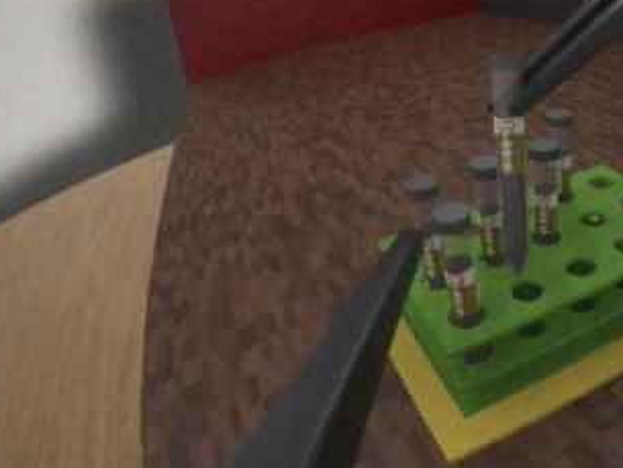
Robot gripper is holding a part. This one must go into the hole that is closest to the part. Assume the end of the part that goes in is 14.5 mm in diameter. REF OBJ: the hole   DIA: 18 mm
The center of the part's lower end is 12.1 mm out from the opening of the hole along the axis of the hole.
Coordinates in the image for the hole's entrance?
x=527, y=289

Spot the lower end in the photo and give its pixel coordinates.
x=518, y=275

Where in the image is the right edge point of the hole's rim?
x=543, y=287

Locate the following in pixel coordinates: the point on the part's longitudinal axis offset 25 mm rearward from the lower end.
x=515, y=229

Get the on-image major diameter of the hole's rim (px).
33 px

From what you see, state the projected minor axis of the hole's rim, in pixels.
21 px

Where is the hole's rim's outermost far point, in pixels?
x=526, y=278

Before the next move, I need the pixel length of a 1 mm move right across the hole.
1.8

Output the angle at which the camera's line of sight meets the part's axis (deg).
67°

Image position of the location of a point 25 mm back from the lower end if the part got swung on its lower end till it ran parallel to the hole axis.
x=515, y=235

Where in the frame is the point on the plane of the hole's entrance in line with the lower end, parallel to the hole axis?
x=519, y=292

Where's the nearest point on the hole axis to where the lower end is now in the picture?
x=526, y=271

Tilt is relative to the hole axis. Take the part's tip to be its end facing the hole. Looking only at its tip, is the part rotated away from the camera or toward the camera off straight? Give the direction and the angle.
Toward the camera, 15°

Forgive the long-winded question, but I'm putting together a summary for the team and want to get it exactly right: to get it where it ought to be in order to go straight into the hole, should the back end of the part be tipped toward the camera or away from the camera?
Toward
